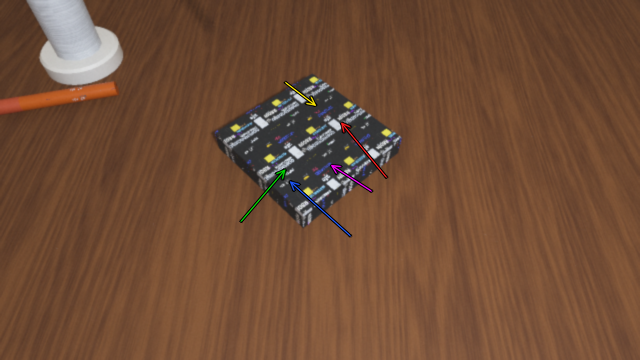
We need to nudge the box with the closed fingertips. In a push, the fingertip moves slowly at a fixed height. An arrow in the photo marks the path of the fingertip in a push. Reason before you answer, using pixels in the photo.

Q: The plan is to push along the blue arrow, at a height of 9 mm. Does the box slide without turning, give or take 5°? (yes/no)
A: Center of mass: [308, 142]
Path: [350, 235] to [290, 182]
Looking along the push, its line passes 45 mm left of the center of mass.
Pushing on the left turns it clockwise.
Answer: no
